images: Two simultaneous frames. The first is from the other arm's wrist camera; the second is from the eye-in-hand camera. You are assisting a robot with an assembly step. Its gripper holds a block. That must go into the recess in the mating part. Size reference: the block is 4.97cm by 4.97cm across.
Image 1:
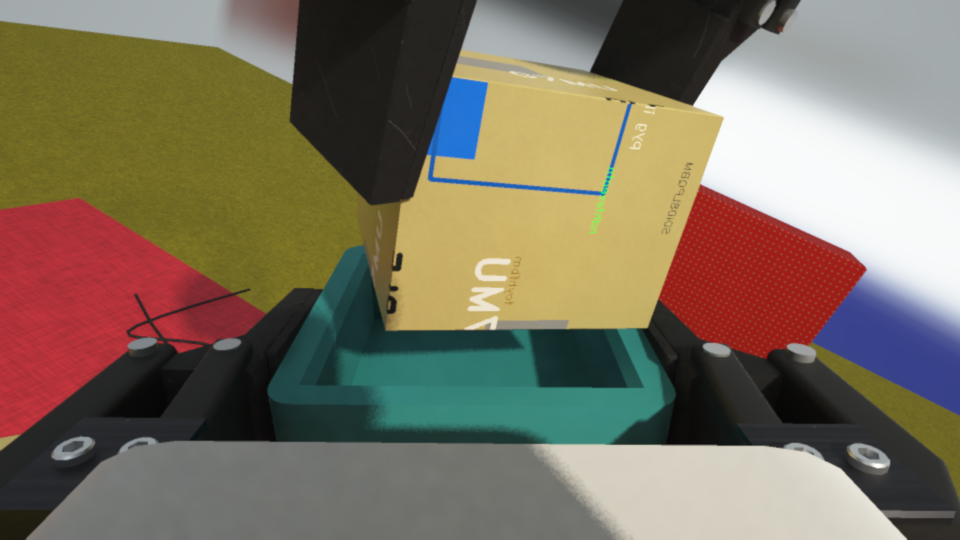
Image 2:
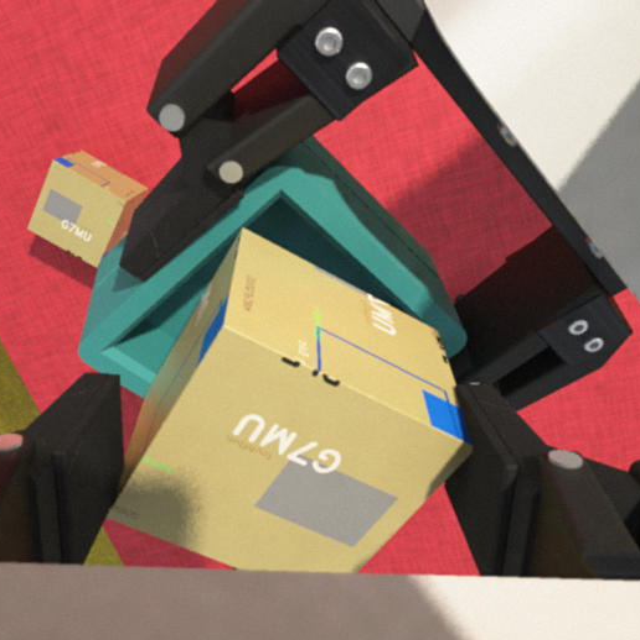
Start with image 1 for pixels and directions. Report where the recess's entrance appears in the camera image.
(472, 304)
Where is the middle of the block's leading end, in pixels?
(485, 265)
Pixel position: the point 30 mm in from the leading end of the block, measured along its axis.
(514, 124)
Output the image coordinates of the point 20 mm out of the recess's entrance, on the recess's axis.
(473, 222)
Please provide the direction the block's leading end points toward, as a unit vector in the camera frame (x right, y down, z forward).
[-0.17, 0.89, 0.43]
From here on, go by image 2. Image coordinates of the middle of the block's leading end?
(287, 362)
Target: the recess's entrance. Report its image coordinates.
(277, 346)
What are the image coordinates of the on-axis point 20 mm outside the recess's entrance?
(283, 403)
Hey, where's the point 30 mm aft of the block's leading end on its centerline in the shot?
(284, 448)
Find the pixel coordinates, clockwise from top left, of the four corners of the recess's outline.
(111, 352), (280, 201), (435, 342), (274, 454)
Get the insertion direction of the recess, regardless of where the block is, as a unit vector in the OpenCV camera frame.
[-0.08, -0.63, 0.77]
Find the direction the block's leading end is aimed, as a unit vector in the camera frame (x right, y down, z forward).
[0.01, -0.52, 0.85]
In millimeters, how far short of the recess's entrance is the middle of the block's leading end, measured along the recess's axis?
12.0 mm
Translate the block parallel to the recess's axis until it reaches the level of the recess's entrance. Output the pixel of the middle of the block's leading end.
(283, 330)
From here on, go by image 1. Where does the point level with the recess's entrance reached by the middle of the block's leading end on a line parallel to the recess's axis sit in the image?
(484, 314)
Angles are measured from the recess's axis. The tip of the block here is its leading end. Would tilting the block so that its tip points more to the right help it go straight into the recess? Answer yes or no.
yes
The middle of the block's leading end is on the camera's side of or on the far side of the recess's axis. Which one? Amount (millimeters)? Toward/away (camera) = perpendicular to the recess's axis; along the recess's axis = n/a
Camera's side, 4.6 mm
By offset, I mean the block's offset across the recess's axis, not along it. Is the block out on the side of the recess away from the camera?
No
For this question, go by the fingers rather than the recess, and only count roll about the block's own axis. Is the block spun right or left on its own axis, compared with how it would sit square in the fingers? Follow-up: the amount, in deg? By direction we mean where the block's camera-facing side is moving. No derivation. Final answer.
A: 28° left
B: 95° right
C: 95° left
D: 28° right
A
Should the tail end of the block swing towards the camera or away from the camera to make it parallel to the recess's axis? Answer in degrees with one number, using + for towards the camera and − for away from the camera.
-1
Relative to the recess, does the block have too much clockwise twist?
No.
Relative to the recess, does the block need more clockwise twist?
Yes.
